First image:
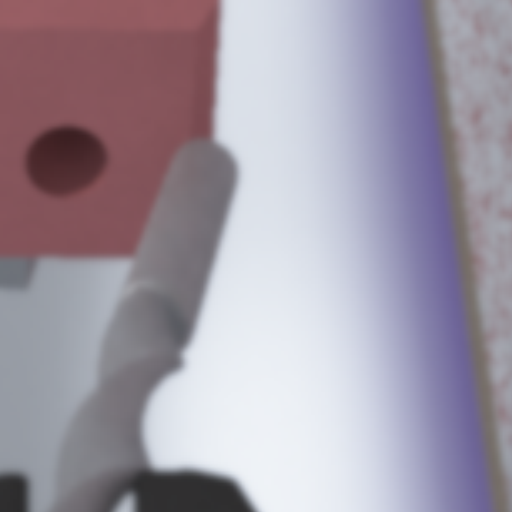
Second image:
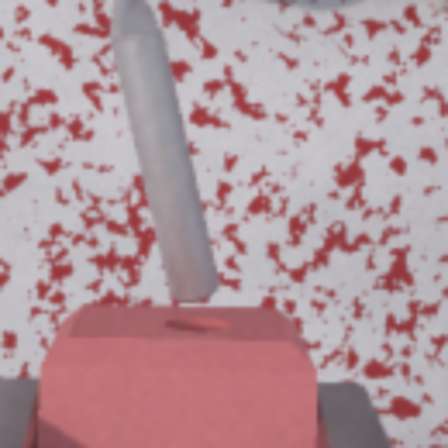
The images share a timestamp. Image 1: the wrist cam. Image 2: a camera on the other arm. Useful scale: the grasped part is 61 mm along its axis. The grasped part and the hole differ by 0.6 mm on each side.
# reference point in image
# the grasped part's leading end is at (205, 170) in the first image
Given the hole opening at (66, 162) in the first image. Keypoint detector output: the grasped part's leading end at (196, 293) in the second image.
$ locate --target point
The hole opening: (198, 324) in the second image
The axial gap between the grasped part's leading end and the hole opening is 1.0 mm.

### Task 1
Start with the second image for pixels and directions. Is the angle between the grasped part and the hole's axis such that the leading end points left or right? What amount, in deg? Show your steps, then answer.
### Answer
Leading end at (196, 293)
20 mm back along its center line: (151, 103)
If it were straight, that would be at (200, 92)
The difference has a component of 47.7 px left
At about 10.2 px/mm, that's 47.7 / 10.2 = 4.7 mm
Its back end leans asin(4.7 / 20) = 14° that way, so its leading end points right
Answer: right, 14°

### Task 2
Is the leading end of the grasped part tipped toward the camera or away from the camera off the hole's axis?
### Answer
away

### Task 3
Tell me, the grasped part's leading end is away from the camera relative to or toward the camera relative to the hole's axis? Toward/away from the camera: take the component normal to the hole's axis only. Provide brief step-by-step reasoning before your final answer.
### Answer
The second image: leading end at (196, 293), hole at (198, 324)
The first image: leading end at (205, 170), hole at (66, 162)
Let g be the gap along the axis, d the offset away from the second image's camera, and s the offset to the right in the second image
s ≈ -0.3 mm
In the second image it looks 3.0 mm out along the axis: 0.98 g + 0.19 d = 3.0
In the first image it looks 10.3 mm across the axis (right is positive): 1.0 d - 0.08 s = 10.3
Solving: g = 1.1 mm, d = 10.3 mm
Answer: away
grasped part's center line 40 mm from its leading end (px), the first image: (120, 423)
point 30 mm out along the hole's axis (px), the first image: (78, 450)
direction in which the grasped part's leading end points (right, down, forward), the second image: [0.21, 0.96, 0.20]
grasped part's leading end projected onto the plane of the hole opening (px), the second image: (195, 304)
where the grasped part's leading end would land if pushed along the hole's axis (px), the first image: (204, 162)
